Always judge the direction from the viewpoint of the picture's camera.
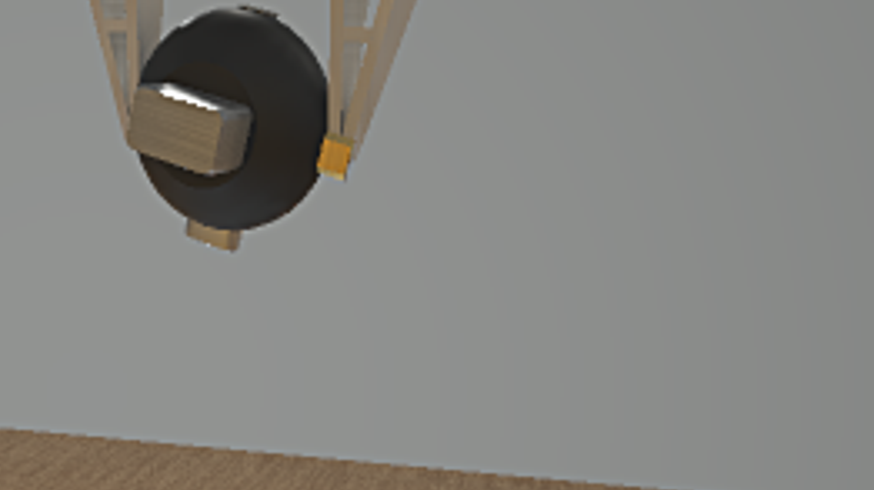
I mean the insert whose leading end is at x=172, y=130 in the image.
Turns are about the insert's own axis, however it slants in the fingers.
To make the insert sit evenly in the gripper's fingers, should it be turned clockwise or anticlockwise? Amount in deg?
11.0° anticlockwise
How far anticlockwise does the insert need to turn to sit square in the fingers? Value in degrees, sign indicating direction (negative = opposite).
+11.0
